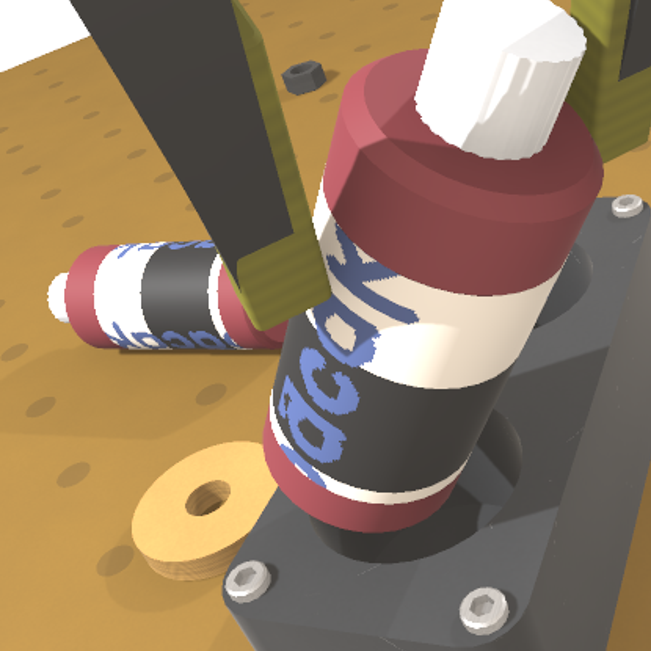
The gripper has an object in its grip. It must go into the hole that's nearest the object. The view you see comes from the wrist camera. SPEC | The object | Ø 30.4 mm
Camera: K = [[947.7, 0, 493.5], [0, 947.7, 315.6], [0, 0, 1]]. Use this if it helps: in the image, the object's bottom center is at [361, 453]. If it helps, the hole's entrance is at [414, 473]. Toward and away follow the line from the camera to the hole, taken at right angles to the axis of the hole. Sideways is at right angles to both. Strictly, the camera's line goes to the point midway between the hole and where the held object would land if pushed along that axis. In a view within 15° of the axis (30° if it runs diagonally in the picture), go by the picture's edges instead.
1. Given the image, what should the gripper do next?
Swing the object's tail end 26° to the left and 20° away from the viewer, pivoting on its bottom. Move the object 6.4 mm to the right. Then push it straight in.
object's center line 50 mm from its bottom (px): [449, 207]
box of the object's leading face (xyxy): [274, 386, 443, 527]
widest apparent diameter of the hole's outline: 224 px
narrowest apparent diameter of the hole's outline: 151 px
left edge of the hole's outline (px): [309, 519]
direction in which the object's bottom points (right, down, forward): [-0.30, 0.68, 0.67]
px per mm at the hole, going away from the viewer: 4.2
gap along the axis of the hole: 9.1 mm
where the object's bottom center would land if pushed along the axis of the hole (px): [378, 493]
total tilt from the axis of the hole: 32°
